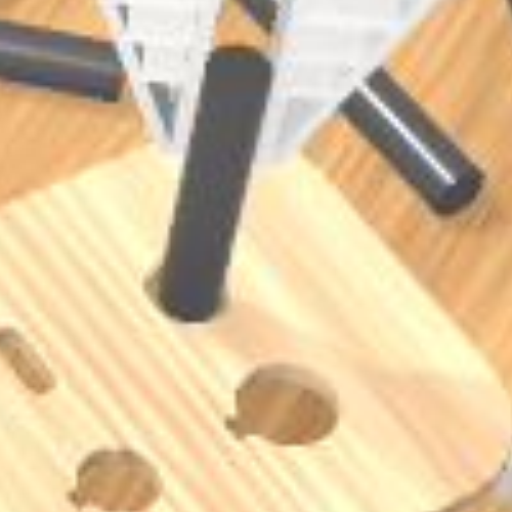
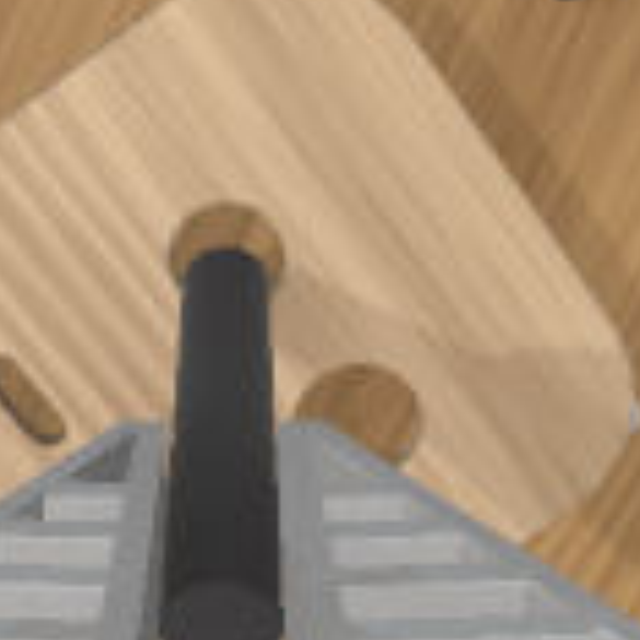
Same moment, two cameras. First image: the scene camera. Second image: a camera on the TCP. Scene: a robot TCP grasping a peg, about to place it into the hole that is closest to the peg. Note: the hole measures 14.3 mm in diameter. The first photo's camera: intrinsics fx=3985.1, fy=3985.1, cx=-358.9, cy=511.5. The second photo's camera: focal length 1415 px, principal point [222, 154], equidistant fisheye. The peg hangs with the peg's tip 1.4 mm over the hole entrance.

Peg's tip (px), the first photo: [189, 295]
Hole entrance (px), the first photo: [190, 287]
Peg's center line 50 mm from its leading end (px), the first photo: [224, 131]
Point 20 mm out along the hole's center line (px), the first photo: [206, 210]
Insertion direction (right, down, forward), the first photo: [-0.02, 0.60, 0.80]
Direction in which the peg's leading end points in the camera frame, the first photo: [0.01, 0.48, 0.88]
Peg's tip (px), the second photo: [226, 284]
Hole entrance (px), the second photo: [228, 259]
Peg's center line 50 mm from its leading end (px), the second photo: [222, 518]
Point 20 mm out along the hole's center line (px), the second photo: [229, 311]
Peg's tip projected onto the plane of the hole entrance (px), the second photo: [226, 280]
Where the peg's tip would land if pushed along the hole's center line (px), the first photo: [187, 300]

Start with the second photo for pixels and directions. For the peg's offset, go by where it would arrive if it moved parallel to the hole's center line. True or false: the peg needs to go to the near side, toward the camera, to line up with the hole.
True

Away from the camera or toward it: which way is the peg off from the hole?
away

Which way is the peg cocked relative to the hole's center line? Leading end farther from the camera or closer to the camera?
Closer

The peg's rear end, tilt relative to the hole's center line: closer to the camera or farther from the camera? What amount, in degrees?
Farther, 9°

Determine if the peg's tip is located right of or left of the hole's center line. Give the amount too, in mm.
Left, 0.4 mm
